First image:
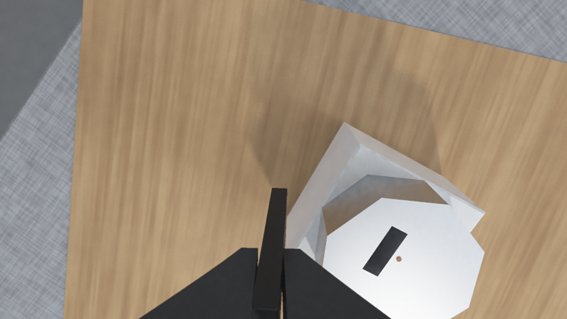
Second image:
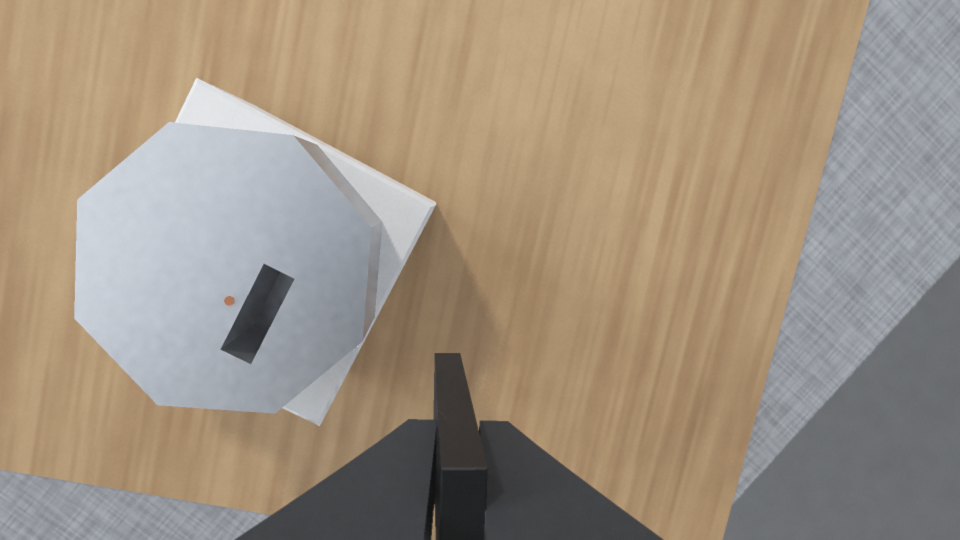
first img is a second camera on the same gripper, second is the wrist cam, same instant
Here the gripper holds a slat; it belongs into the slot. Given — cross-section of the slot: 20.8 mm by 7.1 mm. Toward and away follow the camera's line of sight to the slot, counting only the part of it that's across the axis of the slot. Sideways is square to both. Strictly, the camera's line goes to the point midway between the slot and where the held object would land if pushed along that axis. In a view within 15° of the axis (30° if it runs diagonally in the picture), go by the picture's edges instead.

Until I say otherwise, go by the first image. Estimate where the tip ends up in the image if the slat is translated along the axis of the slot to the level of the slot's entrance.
(279, 207)
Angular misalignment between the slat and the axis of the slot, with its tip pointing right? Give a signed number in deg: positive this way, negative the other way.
1
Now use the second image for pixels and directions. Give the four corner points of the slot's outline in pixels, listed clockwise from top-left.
(263, 263), (294, 278), (251, 364), (220, 349)
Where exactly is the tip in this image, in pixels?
(446, 397)
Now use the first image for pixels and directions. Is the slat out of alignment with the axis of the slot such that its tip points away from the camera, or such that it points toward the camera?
toward
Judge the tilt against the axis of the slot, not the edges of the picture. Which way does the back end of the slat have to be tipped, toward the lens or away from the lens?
Toward the lens
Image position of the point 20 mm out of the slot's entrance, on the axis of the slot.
(399, 283)
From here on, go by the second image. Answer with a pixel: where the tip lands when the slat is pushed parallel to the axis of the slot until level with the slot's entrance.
(446, 390)
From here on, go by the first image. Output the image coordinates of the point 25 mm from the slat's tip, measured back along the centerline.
(274, 251)
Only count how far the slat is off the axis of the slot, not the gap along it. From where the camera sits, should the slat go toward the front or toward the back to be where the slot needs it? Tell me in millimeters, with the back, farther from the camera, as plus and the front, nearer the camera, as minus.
+26.5 mm
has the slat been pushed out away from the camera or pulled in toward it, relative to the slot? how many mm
pulled in toward the camera, 26.5 mm
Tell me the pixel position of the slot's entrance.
(384, 251)
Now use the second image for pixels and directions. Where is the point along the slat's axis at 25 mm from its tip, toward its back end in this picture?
(451, 439)
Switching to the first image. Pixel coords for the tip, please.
(278, 212)
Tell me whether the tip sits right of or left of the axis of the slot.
left
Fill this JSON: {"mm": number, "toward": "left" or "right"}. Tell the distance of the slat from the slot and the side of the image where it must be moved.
{"mm": 34.4, "toward": "right"}
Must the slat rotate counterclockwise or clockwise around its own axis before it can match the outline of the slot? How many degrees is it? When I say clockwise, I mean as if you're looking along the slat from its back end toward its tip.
27 degrees clockwise
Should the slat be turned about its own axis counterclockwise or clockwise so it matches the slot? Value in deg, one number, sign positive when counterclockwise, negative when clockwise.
-27
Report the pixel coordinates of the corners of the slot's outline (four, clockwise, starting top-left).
(391, 225), (408, 234), (377, 276), (362, 268)
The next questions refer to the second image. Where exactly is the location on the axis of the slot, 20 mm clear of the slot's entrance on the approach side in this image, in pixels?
(225, 335)
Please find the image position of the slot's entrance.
(257, 314)
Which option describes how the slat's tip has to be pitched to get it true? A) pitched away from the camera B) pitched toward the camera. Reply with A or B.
B
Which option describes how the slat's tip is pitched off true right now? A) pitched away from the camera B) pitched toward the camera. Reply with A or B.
A
